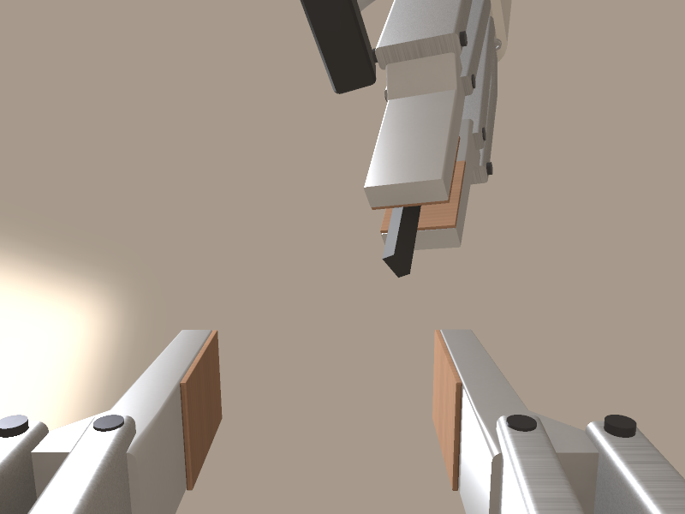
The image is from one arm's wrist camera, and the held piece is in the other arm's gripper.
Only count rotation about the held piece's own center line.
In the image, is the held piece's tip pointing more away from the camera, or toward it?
toward
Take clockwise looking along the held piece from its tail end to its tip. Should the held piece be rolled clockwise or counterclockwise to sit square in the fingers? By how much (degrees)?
counterclockwise, 18 deg
